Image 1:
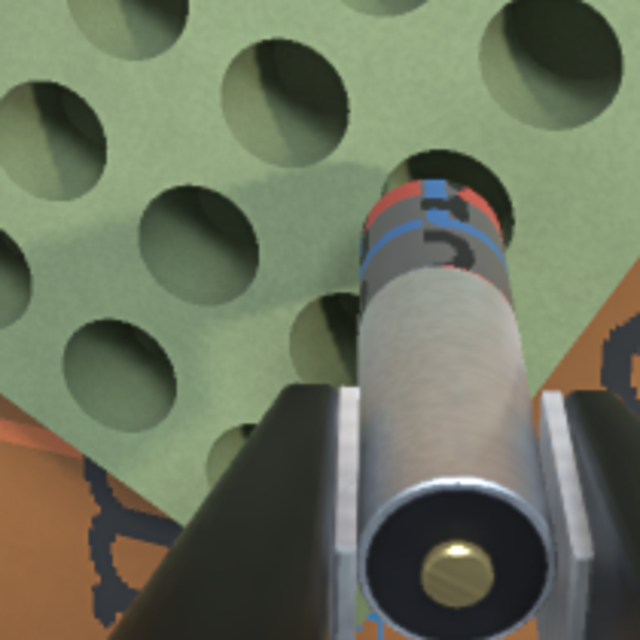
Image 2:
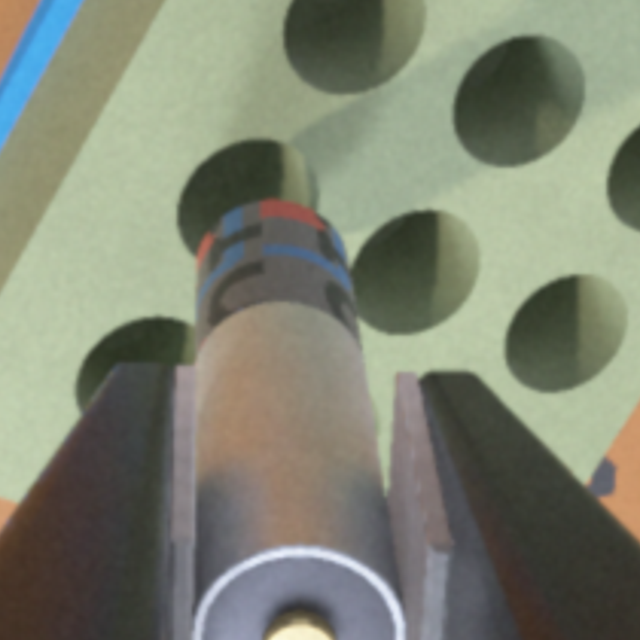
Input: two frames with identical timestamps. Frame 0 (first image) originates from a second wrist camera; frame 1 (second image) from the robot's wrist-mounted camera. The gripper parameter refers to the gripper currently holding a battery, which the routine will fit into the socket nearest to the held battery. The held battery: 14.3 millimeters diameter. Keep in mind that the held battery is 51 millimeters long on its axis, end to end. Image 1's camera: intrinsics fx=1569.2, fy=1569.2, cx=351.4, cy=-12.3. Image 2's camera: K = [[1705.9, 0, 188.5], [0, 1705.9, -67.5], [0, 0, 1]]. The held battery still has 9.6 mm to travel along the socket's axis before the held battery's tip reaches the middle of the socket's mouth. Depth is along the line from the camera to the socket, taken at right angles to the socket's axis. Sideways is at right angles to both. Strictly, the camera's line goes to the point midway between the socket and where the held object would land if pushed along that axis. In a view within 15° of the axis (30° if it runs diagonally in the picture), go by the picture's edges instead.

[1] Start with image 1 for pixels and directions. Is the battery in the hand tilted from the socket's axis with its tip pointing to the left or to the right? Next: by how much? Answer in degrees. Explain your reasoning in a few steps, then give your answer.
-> Tip at [430, 242]
50 mm back along its center line: [456, 568]
If it were straight, that would be at [257, 526]
The difference has a component of 192.1 px to the right
At about 14.33 px/mm, that's 192.1 / 14.33 = 13.4 mm
Its tail end leans asin(13.4 / 50) = 16° that way, so its tip points to the left
=> Left, 16°
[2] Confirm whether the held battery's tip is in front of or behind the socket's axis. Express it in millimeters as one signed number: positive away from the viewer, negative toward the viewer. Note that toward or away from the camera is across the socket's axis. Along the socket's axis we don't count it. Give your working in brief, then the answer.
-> Image 1: tip at [430, 242], socket at [446, 214]
Image 2: tip at [272, 266], socket at [248, 206]
Let g be the gap along the axis, d the offset away from image 1's camera, and s the offset to the right in image 1
s ≈ 0.1 mm
In image 1 it looks 3.2 mm out along the axis: 0.46 g + 0.89 d = 3.2
In image 2 it looks 5.9 mm out along the axis: 0.56 g - 0.45 d - 0.7 s = 5.9
Solving: g = 9.6 mm, d = -1.4 mm
=> -1.4
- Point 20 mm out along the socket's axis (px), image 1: [395, 296]
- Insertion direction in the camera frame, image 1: [0.29, -0.26, 0.92]
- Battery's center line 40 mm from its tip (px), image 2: [292, 542]
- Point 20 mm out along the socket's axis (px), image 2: [317, 313]
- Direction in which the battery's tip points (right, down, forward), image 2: [0.01, -0.30, 0.95]
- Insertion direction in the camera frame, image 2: [-0.27, -0.33, 0.90]
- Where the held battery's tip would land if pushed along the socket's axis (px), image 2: [241, 217]
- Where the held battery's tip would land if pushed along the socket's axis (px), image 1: [453, 205]
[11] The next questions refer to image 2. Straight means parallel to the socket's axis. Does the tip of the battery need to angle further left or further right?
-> Further left
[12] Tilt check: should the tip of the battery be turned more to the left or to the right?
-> left
